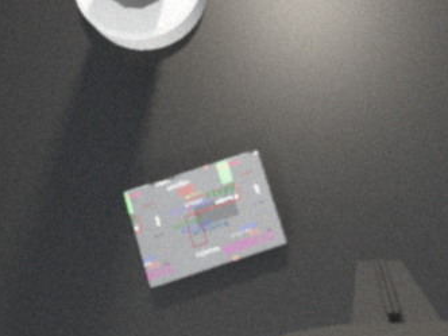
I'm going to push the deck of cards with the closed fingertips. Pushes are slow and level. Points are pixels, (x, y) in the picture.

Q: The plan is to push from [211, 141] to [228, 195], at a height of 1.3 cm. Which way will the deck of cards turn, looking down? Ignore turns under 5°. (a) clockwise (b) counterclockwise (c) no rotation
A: a
